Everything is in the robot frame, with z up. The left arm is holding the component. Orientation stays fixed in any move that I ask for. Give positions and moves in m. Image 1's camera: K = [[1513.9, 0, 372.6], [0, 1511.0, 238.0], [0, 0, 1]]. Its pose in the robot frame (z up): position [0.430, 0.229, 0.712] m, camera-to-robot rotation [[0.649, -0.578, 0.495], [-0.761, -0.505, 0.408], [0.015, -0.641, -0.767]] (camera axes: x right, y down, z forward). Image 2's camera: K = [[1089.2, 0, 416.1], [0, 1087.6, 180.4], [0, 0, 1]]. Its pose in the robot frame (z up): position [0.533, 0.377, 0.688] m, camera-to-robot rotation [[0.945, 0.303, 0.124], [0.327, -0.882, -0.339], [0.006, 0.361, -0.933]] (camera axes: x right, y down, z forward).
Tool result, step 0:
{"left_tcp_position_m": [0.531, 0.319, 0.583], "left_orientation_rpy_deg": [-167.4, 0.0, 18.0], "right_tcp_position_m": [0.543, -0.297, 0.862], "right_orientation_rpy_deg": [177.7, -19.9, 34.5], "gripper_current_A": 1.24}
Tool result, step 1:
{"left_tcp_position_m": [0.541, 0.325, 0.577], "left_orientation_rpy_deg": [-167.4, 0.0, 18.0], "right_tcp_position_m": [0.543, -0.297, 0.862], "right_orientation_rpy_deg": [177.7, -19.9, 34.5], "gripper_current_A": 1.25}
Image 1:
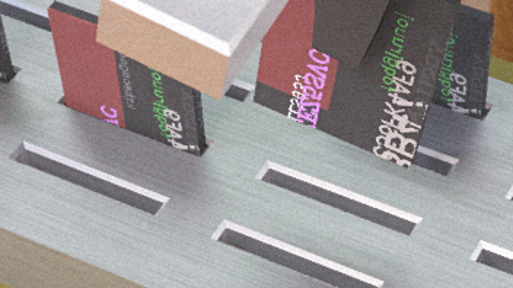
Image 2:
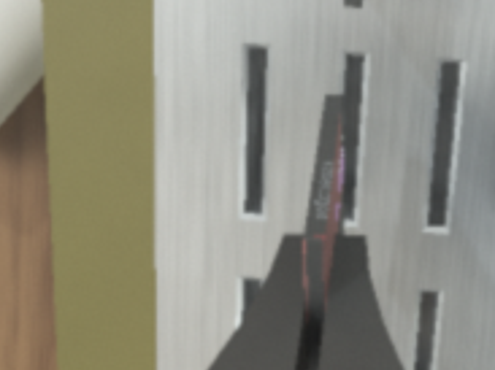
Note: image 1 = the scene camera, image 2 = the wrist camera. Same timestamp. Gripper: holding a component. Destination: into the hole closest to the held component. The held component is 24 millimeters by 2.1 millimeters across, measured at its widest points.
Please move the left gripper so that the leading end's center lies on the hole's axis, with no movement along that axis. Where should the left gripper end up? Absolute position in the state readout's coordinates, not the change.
[0.542, 0.325, 0.577]
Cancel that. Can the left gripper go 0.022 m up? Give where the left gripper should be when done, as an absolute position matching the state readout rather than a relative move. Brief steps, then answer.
Now at [0.541, 0.325, 0.577]
Move by [0.000, 0.000, 0.022]
x: 0.541 + 0.000 = 0.541
y: 0.325 + 0.000 = 0.325
z: 0.577 + 0.022 = 0.599
So: [0.541, 0.325, 0.599]
